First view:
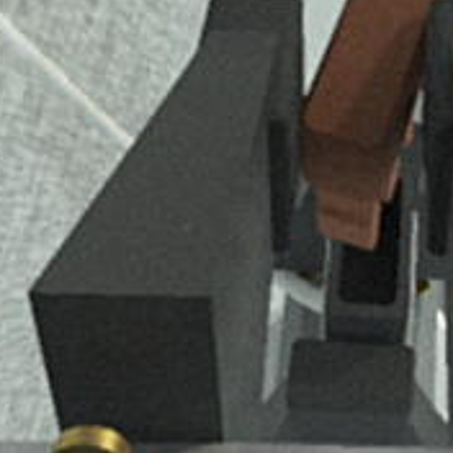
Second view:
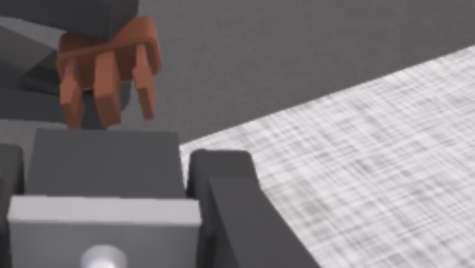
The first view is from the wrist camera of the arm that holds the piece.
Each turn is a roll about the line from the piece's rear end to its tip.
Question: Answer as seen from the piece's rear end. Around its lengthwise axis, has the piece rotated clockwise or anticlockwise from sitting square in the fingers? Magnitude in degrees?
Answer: 17 degrees clockwise
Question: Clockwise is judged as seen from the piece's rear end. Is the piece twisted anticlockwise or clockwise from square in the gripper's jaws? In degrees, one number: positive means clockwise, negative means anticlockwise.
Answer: 17
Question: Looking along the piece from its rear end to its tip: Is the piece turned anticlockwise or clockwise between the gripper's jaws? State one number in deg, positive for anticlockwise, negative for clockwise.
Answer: -17
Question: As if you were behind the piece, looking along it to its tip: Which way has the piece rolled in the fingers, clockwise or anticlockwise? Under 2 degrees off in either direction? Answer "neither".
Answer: Clockwise
